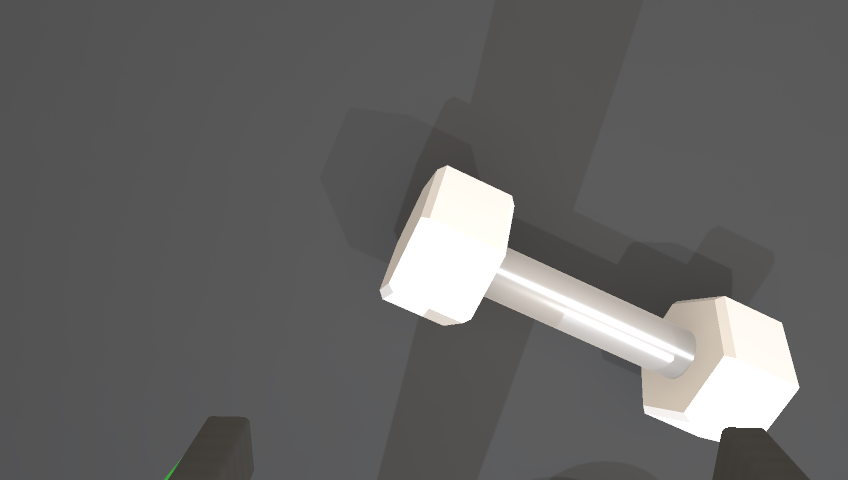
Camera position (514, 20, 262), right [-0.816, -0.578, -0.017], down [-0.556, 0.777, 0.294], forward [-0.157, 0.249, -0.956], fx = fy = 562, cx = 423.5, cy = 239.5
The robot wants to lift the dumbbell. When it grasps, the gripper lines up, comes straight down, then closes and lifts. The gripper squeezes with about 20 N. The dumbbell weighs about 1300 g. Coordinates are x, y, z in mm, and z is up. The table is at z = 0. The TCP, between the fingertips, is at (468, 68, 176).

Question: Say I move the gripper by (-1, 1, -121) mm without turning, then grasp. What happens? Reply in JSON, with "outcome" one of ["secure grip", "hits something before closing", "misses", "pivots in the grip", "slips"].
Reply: {"outcome": "slips"}

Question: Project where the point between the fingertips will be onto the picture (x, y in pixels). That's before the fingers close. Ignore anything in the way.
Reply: (457, 249)
